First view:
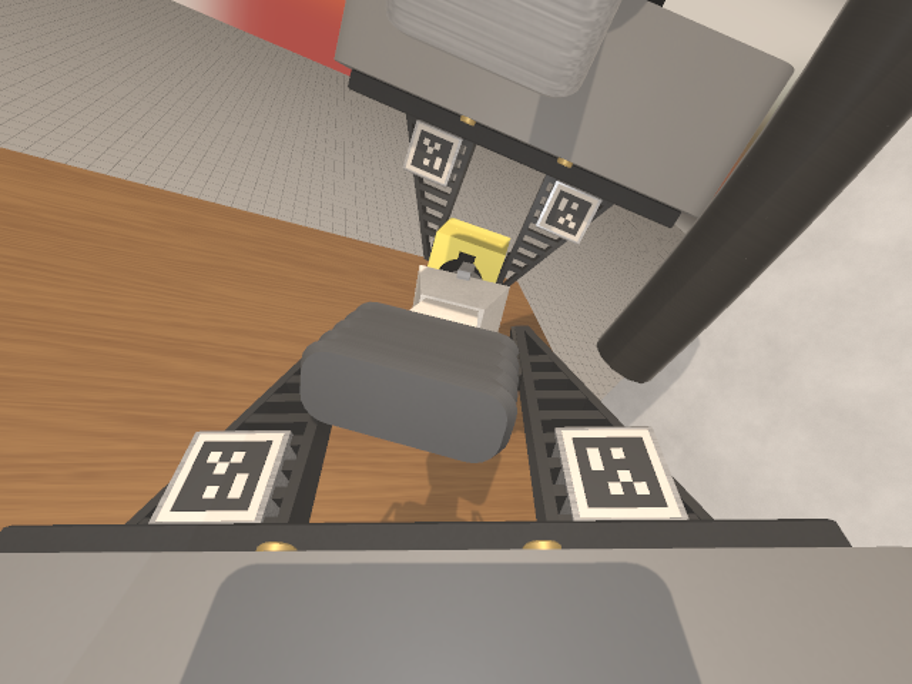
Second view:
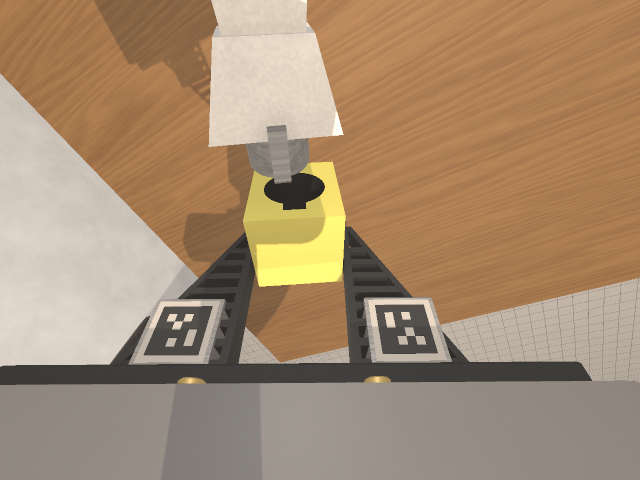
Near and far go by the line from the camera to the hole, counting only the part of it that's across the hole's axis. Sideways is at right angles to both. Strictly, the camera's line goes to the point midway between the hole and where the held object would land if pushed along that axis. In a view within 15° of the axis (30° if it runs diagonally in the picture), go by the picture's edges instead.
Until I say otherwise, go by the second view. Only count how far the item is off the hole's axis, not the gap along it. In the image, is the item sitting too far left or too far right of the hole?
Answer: Left
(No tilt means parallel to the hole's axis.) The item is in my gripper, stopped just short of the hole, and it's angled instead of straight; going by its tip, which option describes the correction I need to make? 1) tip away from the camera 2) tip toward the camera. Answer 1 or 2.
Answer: 2
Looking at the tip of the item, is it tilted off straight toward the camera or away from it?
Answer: Away
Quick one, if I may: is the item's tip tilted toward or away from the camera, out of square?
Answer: Away
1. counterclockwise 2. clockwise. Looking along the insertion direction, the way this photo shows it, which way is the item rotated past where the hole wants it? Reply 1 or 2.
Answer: 1
